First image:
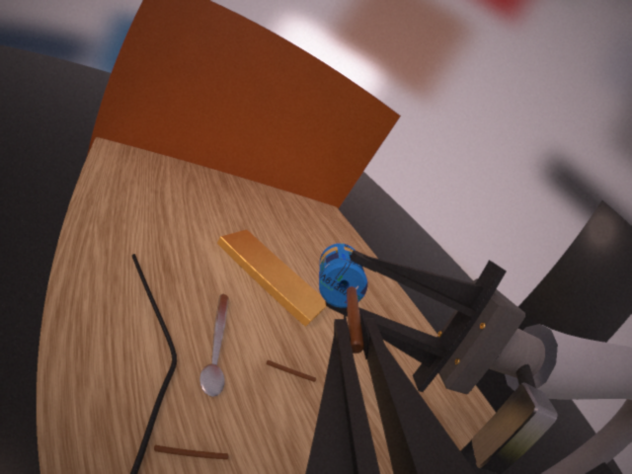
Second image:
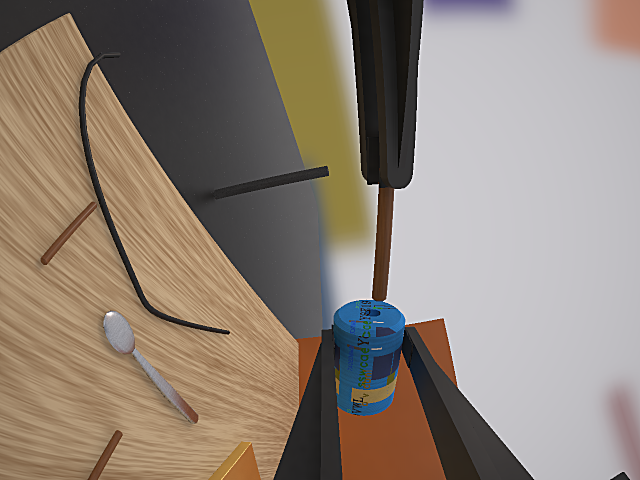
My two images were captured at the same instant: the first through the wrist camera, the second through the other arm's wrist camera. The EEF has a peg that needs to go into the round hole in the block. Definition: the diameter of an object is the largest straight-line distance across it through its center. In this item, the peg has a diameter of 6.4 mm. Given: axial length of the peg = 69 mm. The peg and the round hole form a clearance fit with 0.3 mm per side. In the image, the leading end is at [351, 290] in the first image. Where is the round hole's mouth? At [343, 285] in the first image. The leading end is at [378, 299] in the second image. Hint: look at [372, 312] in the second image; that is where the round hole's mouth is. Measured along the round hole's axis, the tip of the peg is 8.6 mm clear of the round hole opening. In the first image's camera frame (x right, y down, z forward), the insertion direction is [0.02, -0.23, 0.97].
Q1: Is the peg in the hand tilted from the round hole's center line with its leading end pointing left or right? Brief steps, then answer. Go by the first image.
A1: Leading end at [351, 290]
50 mm back along its center line: [354, 327]
If it were straight, that would be at [360, 332]
The difference has a component of 4.6 px left
At about 2.09 px/mm, that's 4.6 / 2.09 = 2.2 mm
Its tail end leans asin(2.2 / 50) = 3° that way, so its leading end points right
Answer: Right
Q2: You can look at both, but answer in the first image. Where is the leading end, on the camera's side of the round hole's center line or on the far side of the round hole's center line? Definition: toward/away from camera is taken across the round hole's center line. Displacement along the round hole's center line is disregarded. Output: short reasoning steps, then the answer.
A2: The first image: leading end at [351, 290], round hole at [343, 285]
The second image: leading end at [378, 299], round hole at [372, 312]
Let g be the gap along the axis, d the offset away from the first image's camera, and s the offset to the right in the first image
s ≈ 4.0 mm
In the first image it looks 4.4 mm out along the axis: 0.4 g + 0.92 d - 0.02 s = 4.4
In the second image it looks 5.8 mm out along the axis: 0.88 g - 0.36 d - 0.31 s = 5.8
Solving: g = 8.5 mm, d = 1.2 mm
Answer: Far side
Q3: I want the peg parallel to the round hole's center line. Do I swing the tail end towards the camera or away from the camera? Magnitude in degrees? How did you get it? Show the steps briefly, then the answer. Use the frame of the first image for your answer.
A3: If it were straight, the peg would be seen about 25° from end-on
It's seen about 21° from end-on
Its tail end leans 25 - 21 = 4° towards the camera, so its leading end points away from the camera
Answer: Away, 4 degrees
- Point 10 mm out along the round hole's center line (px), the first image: [344, 291]
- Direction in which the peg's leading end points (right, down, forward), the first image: [0.08, -0.18, 0.98]
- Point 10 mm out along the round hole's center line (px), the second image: [374, 292]
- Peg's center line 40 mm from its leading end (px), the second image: [385, 205]
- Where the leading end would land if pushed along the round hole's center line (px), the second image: [377, 317]
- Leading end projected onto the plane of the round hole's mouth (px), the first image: [350, 285]
